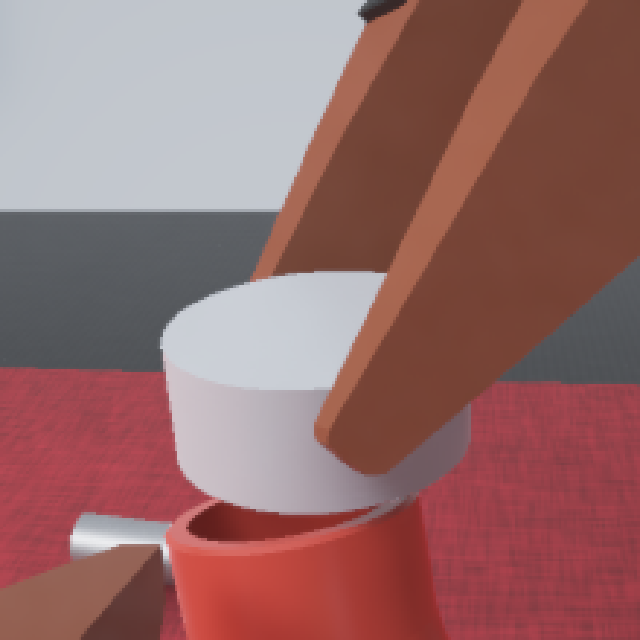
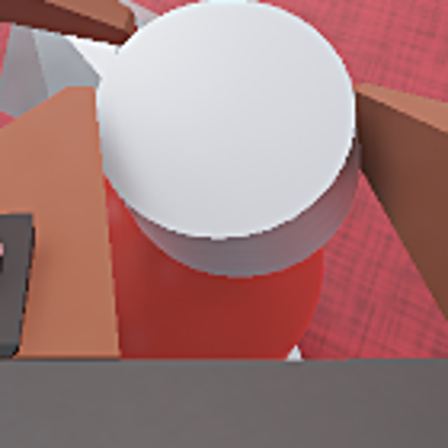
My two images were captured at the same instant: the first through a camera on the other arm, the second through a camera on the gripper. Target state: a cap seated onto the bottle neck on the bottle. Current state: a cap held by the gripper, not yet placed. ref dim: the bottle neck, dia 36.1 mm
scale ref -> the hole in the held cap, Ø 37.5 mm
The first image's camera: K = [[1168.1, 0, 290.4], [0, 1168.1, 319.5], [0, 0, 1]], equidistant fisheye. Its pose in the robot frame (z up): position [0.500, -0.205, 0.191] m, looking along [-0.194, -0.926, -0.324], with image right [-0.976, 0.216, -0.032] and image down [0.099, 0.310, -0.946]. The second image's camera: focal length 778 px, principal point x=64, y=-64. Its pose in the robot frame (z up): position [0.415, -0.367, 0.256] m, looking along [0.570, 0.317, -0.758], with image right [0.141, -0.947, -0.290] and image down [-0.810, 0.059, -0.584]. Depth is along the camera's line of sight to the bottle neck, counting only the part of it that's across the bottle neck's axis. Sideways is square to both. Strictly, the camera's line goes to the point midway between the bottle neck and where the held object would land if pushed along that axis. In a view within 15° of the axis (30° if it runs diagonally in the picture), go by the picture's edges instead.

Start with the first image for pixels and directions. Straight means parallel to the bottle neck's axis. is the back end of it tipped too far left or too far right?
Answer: right
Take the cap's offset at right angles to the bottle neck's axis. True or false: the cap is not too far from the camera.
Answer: False
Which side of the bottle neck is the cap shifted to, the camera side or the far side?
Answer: The far side, 1.8 mm.
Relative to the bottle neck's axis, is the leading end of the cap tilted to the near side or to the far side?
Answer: Far side
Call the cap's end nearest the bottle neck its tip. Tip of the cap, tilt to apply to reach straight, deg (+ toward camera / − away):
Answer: 16°
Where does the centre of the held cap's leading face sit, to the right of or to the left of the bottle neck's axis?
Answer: Right
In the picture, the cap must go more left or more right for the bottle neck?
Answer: More left
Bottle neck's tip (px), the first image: x=290, y=507
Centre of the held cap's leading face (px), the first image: x=323, y=438
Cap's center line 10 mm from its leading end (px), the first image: x=318, y=374
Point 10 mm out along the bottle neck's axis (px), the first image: x=276, y=438
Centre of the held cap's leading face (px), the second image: x=234, y=154
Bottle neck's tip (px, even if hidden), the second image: x=224, y=140
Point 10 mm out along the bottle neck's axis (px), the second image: x=231, y=114
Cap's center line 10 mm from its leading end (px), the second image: x=224, y=127
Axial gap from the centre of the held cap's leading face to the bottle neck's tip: 8.3 mm
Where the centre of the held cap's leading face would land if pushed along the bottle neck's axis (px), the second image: x=227, y=174
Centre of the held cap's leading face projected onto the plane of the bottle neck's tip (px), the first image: x=334, y=495
